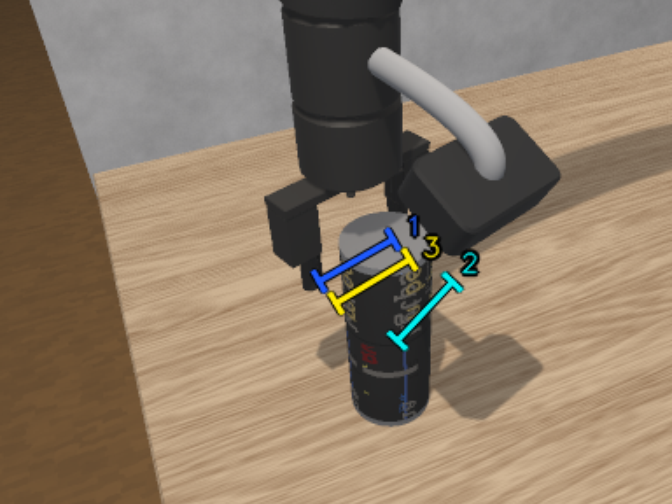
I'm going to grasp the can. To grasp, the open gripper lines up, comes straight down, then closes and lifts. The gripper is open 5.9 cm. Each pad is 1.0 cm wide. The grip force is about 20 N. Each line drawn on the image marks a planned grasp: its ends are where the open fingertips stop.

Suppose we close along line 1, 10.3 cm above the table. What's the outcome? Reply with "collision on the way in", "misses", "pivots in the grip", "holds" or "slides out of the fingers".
slides out of the fingers
